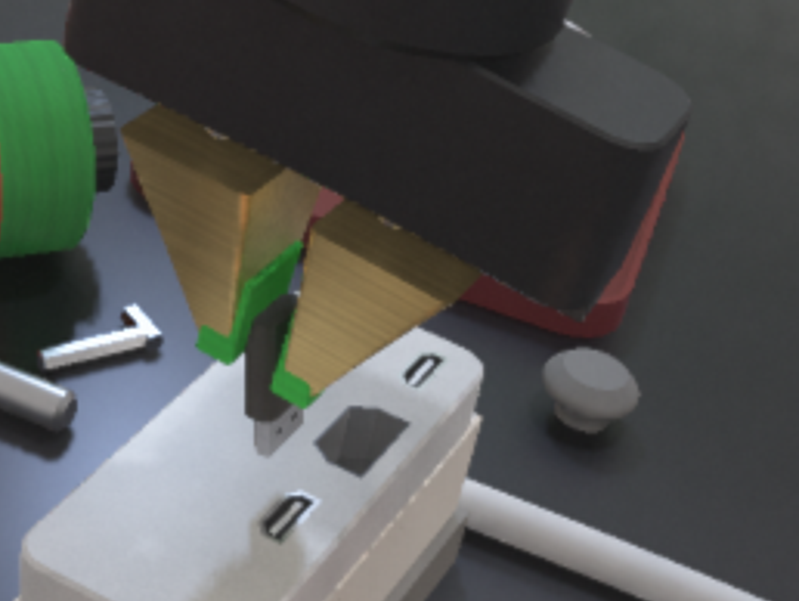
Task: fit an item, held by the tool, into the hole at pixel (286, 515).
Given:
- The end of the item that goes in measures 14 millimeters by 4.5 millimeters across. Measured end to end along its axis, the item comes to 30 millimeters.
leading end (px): (276, 438)
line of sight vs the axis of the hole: 48.9°
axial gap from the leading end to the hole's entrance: 9.0 mm
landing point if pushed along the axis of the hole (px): (270, 472)
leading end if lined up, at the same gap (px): (293, 480)
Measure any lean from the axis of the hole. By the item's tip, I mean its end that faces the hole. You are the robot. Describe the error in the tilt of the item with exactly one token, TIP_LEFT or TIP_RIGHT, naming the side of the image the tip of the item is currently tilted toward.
TIP_RIGHT
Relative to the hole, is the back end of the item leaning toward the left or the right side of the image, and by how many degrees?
Toward the left side, 7.4 degrees
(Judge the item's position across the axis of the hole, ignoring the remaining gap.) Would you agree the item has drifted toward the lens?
No
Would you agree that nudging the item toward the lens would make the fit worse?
No
